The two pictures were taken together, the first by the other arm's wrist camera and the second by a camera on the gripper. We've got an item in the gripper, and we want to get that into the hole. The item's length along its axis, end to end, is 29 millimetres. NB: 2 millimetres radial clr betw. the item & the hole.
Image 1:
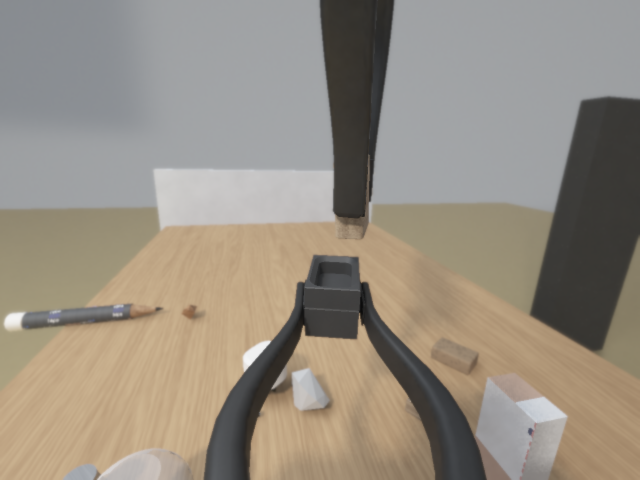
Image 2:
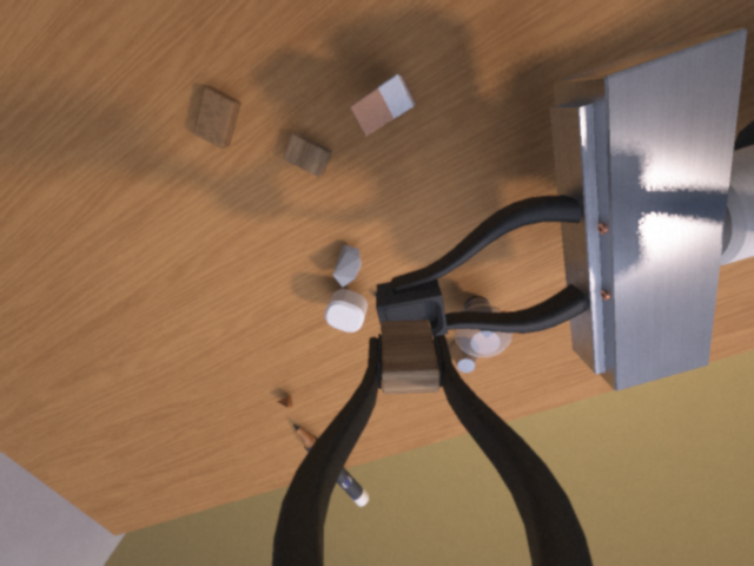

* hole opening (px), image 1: [334, 270]
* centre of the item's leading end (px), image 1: [353, 230]
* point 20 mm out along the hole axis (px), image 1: [335, 226]
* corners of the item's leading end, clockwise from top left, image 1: [345, 222], [368, 223], [362, 239], [336, 238]
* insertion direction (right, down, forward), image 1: [-0.01, 0.93, 0.38]
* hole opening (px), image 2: [412, 321]
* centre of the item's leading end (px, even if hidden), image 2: [405, 330]
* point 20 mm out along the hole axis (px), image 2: [415, 347]
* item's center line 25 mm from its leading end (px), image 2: [409, 373]
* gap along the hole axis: 17.4 mm
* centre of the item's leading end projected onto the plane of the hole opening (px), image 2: [403, 309]
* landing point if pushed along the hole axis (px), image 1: [351, 267]
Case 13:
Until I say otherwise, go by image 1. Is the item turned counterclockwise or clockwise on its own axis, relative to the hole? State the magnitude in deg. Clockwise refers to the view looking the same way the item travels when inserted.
clockwise, 9°
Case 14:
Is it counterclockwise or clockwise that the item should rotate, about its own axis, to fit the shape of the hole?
counterclockwise
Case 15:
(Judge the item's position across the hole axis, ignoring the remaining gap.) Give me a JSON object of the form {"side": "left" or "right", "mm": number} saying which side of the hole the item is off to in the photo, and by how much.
{"side": "right", "mm": 7.2}
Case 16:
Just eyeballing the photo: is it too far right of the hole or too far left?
It's too far right.
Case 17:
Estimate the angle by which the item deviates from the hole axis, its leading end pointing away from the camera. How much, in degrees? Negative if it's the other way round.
0
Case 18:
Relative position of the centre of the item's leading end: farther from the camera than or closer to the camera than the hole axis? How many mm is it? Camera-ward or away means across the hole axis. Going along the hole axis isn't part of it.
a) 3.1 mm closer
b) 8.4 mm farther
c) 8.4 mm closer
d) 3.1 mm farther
d
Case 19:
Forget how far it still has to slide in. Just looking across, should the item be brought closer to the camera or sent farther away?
closer
